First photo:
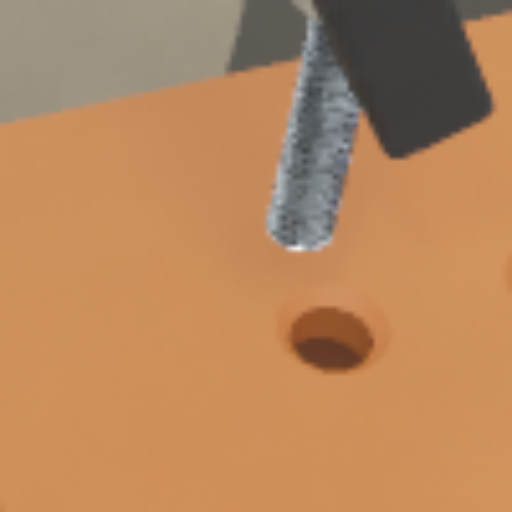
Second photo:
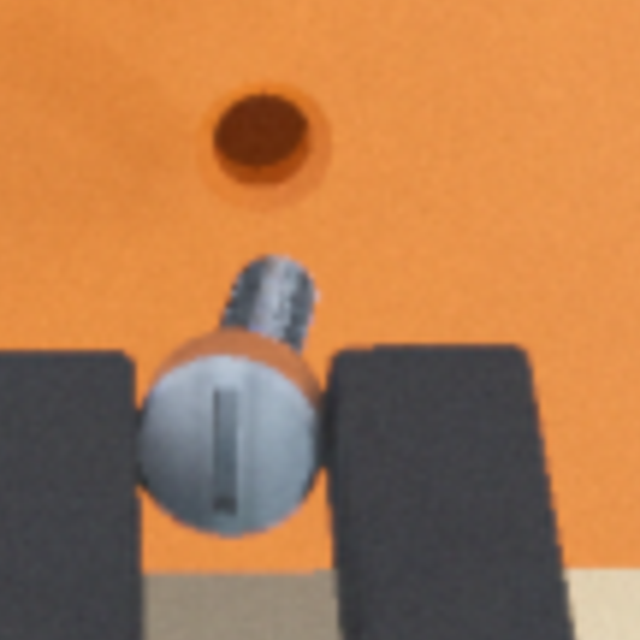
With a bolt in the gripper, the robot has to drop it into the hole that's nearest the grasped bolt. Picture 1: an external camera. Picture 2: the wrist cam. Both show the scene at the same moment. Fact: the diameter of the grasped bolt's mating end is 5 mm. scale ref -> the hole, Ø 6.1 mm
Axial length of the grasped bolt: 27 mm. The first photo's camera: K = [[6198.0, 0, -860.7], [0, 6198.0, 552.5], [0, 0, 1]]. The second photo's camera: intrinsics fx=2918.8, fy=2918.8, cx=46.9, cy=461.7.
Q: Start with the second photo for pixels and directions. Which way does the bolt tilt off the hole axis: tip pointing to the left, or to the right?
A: Right

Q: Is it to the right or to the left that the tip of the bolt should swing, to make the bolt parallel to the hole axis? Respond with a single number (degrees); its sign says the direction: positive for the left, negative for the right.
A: 8

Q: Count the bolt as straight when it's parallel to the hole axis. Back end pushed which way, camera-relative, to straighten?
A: Away from the camera.

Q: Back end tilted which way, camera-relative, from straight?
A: Toward the camera.

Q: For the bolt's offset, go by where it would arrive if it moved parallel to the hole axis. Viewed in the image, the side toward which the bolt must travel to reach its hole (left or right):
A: Right

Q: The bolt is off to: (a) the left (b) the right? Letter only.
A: a

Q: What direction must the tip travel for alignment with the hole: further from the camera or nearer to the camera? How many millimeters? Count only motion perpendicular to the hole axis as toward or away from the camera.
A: 4.3 mm nearer

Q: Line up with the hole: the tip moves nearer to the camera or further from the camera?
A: Nearer
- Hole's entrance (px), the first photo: (333, 329)
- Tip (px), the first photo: (299, 231)
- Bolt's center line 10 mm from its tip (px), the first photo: (322, 123)
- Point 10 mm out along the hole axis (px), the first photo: (352, 242)
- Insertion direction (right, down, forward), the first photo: [0.01, 0.60, 0.80]
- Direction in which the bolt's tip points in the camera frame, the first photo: [-0.04, 0.74, 0.67]
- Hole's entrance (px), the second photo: (263, 147)
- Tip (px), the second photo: (274, 295)
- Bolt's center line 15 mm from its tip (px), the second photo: (248, 376)
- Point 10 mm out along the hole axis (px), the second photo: (276, 207)
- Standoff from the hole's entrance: 12.5 mm
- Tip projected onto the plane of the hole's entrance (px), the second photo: (258, 215)
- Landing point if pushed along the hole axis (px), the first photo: (276, 340)
